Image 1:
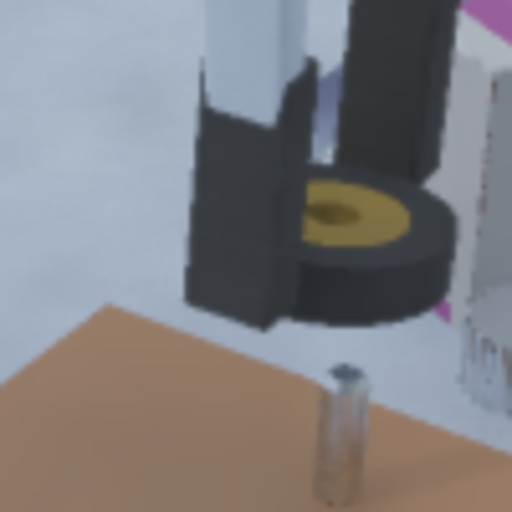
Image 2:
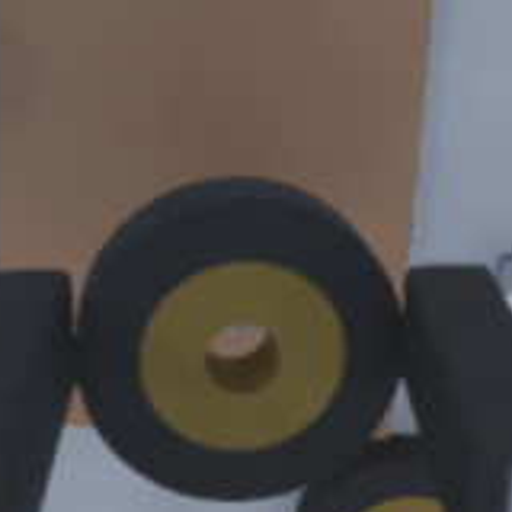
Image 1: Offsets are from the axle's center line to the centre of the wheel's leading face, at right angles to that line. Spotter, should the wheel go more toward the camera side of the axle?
Yes
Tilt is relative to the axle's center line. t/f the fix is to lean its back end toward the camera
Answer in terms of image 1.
true
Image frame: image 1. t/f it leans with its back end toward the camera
false
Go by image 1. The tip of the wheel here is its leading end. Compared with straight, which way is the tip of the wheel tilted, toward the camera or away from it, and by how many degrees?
Toward the camera, 6°
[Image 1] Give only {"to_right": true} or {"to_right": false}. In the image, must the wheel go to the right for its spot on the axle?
{"to_right": true}
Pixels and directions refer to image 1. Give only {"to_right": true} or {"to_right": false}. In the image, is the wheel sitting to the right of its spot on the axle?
{"to_right": false}
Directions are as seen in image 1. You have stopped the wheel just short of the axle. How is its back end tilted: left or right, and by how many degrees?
Right, 3°
